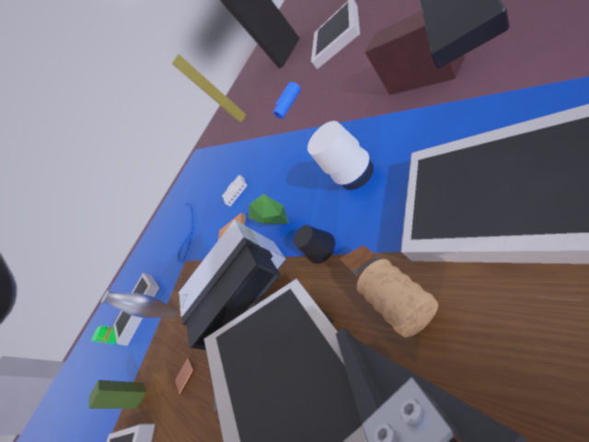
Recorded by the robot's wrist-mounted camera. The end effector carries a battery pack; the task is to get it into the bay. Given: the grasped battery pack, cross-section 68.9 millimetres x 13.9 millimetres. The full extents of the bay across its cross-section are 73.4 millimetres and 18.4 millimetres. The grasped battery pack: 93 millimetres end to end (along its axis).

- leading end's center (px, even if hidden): (256, 312)
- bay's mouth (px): (235, 310)
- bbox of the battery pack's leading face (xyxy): [205, 279, 300, 347]
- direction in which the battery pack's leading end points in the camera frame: [-0.43, -0.38, 0.82]
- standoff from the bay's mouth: 16 mm
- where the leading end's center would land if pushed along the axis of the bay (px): (249, 297)
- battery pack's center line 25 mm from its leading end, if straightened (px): (269, 343)
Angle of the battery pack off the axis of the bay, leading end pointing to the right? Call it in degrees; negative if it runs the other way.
-1
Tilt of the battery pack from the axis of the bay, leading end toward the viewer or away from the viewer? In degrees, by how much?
3° away
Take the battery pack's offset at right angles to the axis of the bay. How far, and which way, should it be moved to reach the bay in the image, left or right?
12 mm left
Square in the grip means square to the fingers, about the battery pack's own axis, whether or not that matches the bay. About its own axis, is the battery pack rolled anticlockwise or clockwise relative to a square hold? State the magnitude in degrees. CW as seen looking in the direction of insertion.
17° clockwise
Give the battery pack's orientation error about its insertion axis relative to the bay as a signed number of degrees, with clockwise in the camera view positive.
28°
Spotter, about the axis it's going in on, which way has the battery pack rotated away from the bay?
Clockwise
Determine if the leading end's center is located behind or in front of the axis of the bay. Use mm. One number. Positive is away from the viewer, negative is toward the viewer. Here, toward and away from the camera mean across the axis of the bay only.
-7
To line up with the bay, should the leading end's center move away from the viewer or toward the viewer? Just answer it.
away
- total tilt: 4°
